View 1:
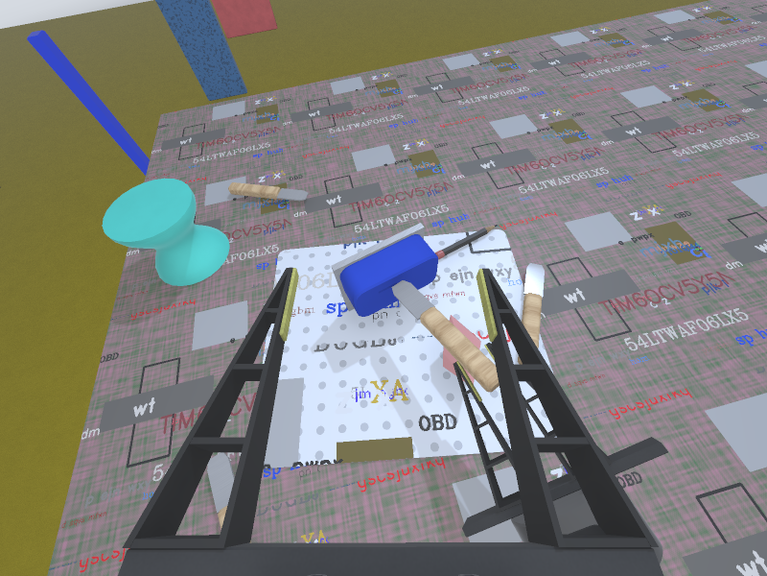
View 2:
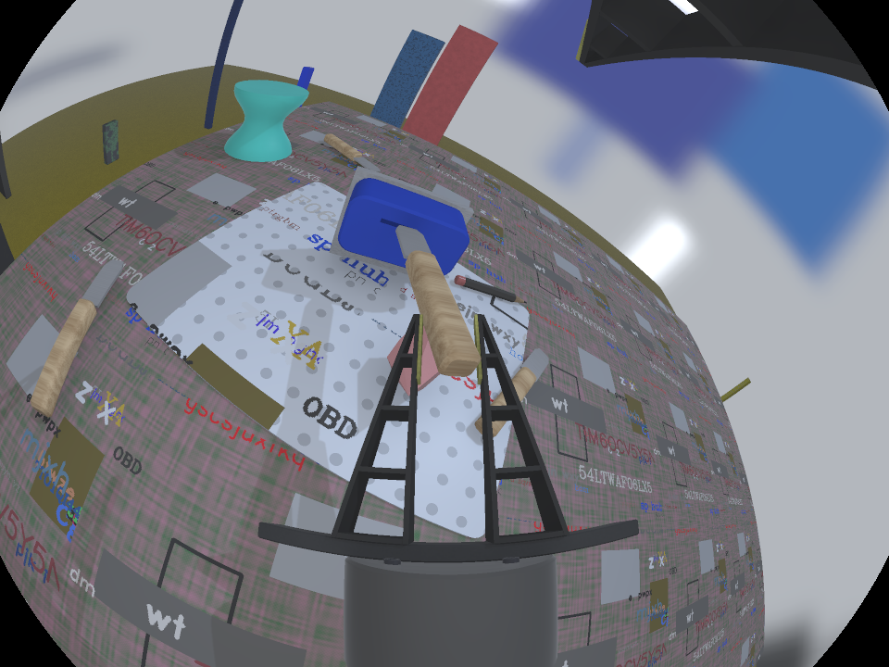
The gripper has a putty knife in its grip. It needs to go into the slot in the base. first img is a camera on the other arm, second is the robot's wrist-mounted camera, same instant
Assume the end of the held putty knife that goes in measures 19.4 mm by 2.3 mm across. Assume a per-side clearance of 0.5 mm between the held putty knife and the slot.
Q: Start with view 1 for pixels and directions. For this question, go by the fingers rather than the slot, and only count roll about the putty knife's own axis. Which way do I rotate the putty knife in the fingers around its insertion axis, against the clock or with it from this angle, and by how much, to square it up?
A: Against the clock, 25°
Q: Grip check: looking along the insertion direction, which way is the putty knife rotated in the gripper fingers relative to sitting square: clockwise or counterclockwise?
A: Clockwise
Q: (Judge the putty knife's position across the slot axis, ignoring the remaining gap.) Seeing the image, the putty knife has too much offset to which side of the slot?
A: The right
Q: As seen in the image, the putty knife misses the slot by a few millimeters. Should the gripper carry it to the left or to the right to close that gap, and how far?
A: To the left, 9 mm
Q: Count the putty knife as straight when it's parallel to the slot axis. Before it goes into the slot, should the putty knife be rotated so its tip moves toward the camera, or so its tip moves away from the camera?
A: It should be rotated so its tip moves toward the camera.
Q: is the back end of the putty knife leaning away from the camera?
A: no
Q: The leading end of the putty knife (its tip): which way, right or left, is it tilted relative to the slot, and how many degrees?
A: Left, 8°
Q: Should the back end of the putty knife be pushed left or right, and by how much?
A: Left, 8°
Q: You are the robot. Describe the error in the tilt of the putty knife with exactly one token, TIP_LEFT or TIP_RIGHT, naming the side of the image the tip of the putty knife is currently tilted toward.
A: TIP_LEFT
